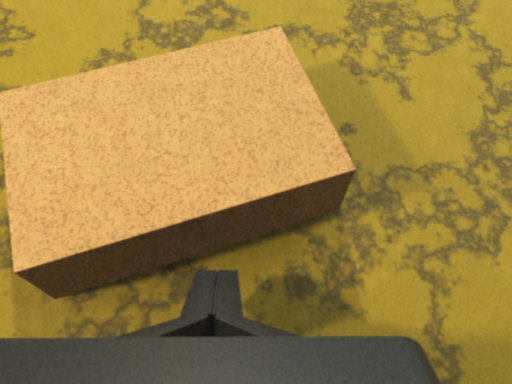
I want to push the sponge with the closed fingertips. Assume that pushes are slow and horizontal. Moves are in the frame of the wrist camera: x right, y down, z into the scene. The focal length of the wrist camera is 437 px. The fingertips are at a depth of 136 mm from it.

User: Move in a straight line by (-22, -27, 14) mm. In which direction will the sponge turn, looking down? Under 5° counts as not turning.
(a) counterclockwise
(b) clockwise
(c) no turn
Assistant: b

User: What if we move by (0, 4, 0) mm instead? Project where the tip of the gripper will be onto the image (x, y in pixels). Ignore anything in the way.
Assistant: (216, 301)

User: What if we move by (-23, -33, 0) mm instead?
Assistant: (143, 181)

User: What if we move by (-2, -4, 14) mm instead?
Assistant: (215, 266)

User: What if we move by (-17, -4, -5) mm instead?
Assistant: (158, 278)
